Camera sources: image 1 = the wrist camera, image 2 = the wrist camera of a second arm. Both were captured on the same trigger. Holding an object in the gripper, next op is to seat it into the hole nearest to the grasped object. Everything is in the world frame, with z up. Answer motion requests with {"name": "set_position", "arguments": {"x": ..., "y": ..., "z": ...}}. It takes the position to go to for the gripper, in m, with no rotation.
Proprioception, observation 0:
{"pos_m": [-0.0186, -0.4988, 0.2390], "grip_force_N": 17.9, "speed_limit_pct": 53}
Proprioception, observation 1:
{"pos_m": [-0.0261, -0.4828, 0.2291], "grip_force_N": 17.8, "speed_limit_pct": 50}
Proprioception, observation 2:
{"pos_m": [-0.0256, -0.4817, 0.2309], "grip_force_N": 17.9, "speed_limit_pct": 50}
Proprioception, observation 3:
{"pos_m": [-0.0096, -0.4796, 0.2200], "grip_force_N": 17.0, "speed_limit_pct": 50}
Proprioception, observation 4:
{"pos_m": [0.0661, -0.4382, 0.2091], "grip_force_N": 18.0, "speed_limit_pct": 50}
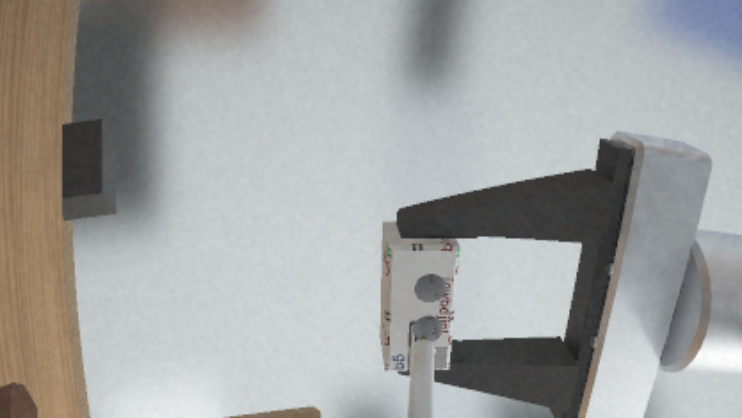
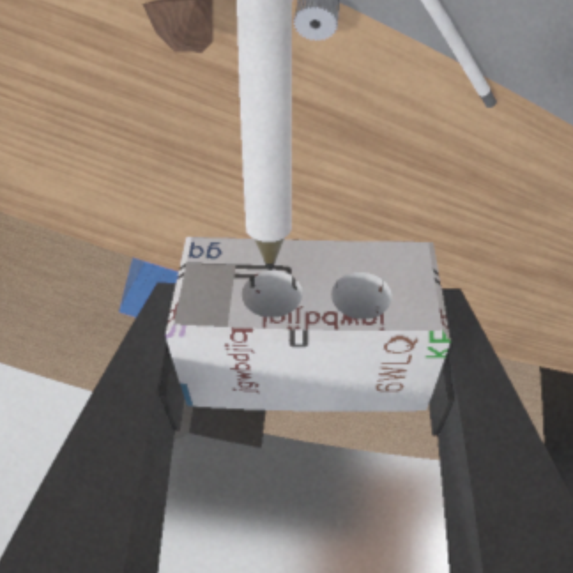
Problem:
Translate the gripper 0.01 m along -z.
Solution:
{"name": "set_position", "arguments": {"x": 0.0661, "y": -0.4382, "z": 0.1991}}

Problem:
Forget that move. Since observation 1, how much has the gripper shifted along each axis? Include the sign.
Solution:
[0.0922, 0.0446, -0.0200]

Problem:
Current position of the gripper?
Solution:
[0.0661, -0.4382, 0.2091]
